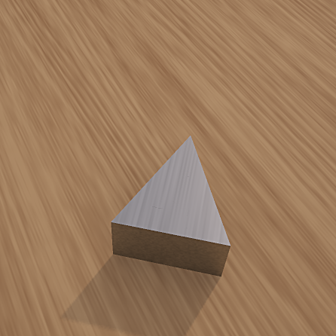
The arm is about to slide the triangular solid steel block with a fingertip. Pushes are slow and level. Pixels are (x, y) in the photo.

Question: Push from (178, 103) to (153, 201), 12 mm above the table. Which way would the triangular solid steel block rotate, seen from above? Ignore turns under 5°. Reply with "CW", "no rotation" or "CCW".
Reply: no rotation
